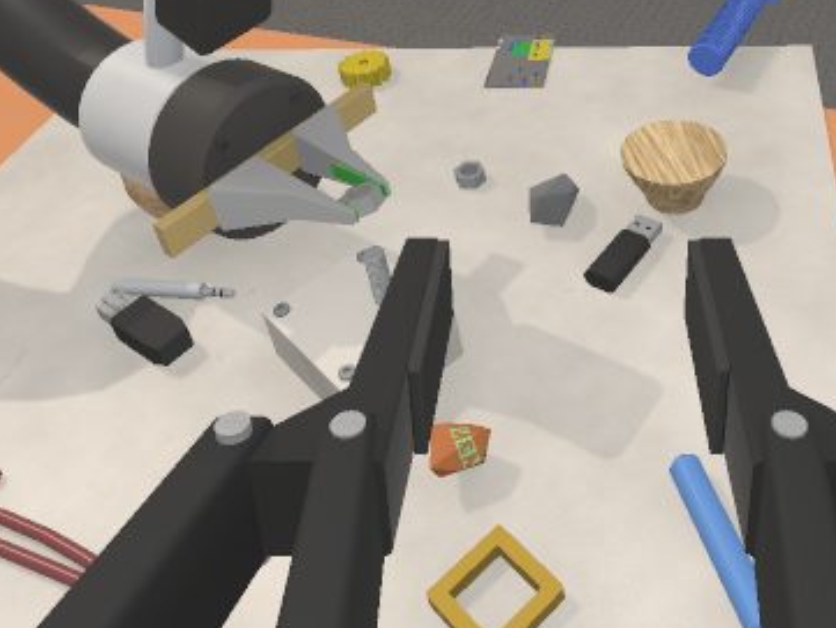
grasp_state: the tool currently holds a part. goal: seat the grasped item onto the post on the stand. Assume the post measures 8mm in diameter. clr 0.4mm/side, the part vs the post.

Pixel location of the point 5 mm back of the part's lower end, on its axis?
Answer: (360, 196)
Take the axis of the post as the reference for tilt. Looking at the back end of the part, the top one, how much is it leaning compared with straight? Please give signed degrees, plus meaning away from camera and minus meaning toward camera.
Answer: +14°
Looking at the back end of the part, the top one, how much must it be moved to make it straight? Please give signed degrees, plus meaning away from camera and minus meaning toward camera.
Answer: -14°
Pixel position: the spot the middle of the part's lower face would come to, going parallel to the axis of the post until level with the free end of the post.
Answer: (375, 243)
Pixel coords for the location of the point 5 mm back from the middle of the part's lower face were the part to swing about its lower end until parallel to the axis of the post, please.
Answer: (362, 197)
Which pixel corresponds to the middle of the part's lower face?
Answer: (365, 208)
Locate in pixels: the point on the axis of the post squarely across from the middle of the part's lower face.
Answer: (364, 217)
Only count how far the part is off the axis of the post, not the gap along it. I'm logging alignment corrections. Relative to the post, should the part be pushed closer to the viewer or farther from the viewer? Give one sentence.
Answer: It should be pushed closer to the viewer.
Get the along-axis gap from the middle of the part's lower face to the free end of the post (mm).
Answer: 17 mm
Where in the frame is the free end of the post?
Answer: (373, 252)
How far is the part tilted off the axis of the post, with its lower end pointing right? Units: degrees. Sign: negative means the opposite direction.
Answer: 8
